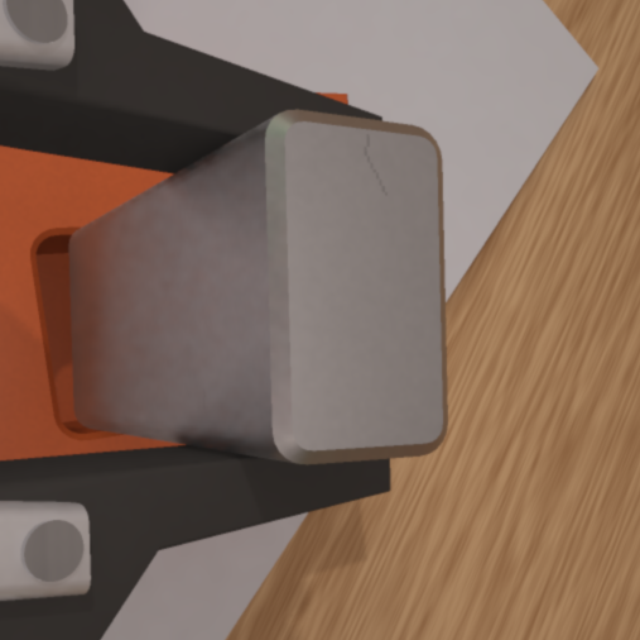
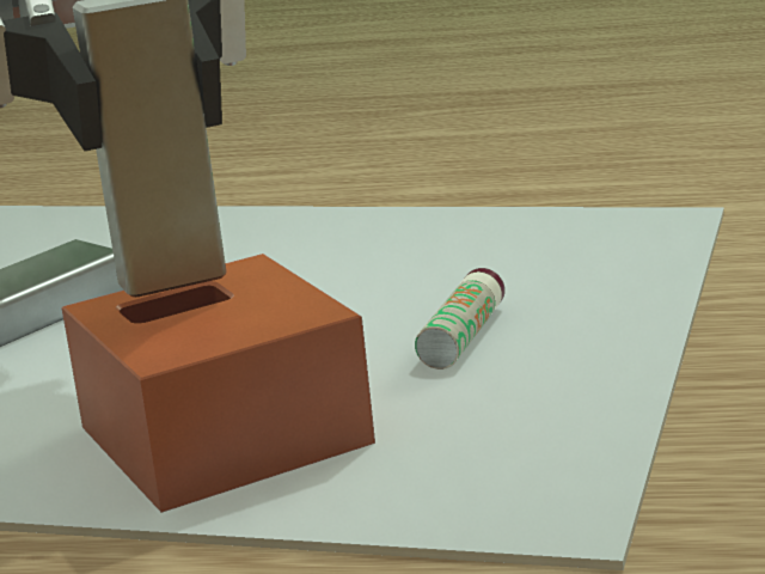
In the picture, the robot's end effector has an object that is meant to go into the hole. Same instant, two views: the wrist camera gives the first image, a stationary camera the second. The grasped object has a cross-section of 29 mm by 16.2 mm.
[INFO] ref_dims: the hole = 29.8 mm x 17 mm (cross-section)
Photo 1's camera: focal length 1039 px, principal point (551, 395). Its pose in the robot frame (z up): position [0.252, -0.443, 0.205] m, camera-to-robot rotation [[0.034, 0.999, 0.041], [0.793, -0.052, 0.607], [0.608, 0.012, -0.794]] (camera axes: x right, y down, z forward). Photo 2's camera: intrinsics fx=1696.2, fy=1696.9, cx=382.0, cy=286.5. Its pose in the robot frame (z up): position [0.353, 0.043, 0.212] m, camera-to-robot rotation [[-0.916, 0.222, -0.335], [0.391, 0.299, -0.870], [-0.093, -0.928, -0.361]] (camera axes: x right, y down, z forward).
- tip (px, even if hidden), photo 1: (129, 328)
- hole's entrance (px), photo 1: (109, 331)
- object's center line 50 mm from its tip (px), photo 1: (243, 309)
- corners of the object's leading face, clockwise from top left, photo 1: (75, 235), (174, 240), (179, 416), (81, 421)
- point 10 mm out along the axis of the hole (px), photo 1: (128, 328)
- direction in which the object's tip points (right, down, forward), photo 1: [-0.58, -0.01, 0.82]
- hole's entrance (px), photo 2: (174, 301)
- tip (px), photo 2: (172, 281)
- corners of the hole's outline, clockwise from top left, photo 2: (115, 306), (210, 280), (234, 297), (135, 323)
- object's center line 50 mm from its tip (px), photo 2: (146, 109)
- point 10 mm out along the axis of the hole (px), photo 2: (169, 269)
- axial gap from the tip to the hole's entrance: 0.65 cm
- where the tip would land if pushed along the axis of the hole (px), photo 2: (176, 302)
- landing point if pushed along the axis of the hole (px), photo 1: (117, 330)
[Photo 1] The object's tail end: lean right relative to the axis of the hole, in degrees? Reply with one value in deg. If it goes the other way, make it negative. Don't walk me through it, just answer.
-2
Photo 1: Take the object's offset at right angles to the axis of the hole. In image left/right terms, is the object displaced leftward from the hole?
No
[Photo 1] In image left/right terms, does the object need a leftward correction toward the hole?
Yes
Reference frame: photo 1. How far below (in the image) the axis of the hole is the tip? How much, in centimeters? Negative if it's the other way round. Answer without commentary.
-0.02
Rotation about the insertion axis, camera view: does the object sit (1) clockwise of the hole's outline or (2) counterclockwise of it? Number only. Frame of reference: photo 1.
1
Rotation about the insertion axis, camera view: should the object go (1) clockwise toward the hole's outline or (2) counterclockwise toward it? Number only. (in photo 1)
2
